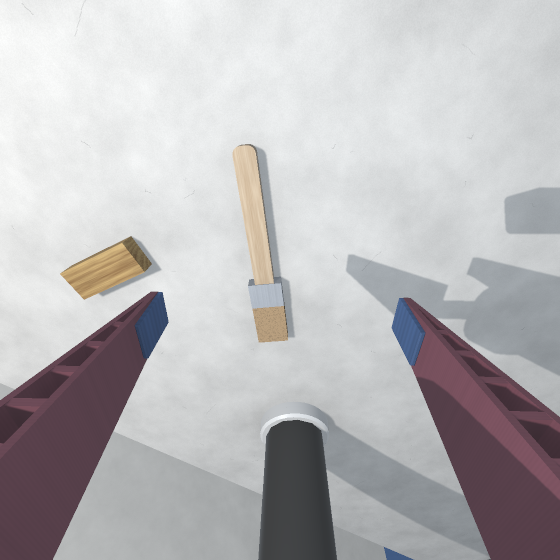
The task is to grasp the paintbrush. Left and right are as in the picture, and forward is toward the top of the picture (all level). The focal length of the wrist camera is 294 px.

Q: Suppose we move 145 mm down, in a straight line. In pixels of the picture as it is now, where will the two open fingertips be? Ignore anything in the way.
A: [228, 206] and [337, 208]

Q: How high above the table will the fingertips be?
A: 14 mm

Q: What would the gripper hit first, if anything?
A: Nothing

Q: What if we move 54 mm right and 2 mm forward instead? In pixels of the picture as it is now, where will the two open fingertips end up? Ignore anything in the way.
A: [304, 304] and [536, 310]

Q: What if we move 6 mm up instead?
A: [160, 316] and [400, 322]

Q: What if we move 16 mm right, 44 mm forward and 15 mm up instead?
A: [173, 205] and [501, 213]

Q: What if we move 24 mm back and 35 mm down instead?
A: [197, 307] and [364, 312]
